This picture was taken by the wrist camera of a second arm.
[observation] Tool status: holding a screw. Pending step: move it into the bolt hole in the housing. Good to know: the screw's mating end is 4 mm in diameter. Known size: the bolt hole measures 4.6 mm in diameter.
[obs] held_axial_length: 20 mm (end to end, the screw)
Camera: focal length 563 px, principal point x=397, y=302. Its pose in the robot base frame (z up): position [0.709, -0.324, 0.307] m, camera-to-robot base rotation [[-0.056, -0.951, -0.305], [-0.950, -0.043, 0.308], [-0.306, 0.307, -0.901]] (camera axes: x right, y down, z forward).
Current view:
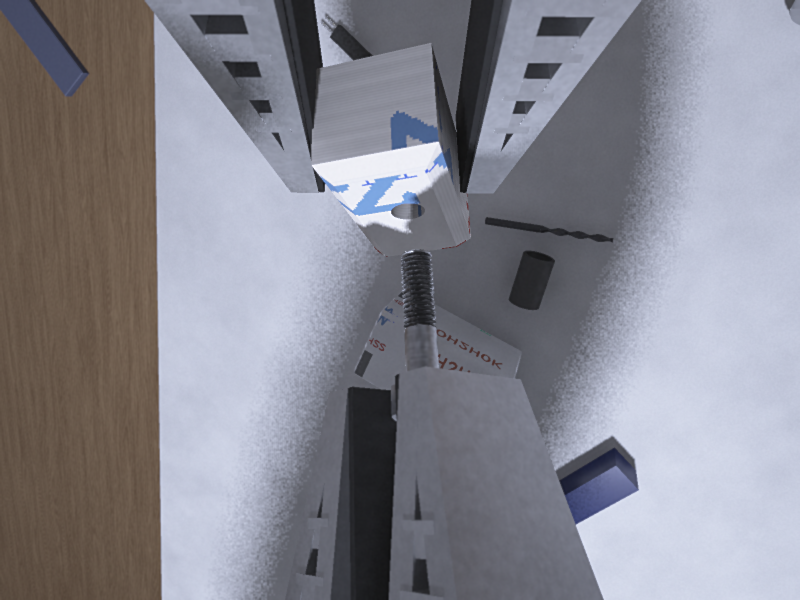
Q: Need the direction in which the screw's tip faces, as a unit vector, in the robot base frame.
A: [0.81, 0.18, -0.56]
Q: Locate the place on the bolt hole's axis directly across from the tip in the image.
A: x=410, y=261
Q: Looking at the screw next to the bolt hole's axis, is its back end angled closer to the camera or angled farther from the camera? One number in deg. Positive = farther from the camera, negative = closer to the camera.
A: 0
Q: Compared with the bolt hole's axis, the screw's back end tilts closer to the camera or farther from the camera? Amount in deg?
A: 0 degrees
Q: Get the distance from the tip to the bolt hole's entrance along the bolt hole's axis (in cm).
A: 0.72 cm
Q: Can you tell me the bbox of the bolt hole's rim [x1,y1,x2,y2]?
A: [390, 203, 425, 219]
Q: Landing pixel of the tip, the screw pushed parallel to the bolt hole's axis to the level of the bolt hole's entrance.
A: x=413, y=203
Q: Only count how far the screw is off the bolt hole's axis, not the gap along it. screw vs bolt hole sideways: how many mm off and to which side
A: 0.8 mm, right
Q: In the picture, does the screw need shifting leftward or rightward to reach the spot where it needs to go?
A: It needs shifting leftward.
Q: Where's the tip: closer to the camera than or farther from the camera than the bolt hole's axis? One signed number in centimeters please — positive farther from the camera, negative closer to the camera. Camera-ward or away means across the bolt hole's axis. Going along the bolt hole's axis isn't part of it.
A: -0.21
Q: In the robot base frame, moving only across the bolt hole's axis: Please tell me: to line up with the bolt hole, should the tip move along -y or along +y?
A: +y
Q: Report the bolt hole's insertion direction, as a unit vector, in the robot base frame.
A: [0.81, 0.18, -0.56]
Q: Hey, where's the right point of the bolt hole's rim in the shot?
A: x=425, y=210
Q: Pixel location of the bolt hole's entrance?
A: x=407, y=211
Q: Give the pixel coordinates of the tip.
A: x=416, y=254
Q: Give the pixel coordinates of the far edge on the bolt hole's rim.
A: x=408, y=219
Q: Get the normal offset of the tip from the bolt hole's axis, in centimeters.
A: 0.23 cm
